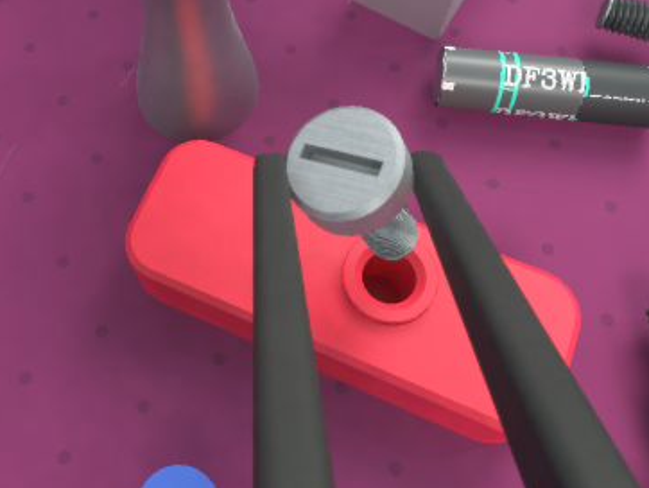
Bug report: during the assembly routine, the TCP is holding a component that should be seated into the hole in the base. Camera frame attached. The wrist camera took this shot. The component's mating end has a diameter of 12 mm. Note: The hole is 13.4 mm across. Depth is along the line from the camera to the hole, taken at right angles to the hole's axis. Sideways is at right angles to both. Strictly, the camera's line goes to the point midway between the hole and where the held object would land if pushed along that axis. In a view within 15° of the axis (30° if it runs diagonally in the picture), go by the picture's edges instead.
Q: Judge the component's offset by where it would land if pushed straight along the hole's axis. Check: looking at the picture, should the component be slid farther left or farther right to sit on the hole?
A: Farther right

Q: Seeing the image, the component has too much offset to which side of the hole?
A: The left

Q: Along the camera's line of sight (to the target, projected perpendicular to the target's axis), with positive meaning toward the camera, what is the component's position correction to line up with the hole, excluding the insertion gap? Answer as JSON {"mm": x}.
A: {"mm": 2.8}

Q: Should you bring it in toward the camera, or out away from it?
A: In toward the camera

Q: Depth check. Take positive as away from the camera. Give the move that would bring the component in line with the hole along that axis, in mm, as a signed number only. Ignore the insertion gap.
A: -2.8

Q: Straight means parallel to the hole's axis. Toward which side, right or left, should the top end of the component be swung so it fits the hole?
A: right
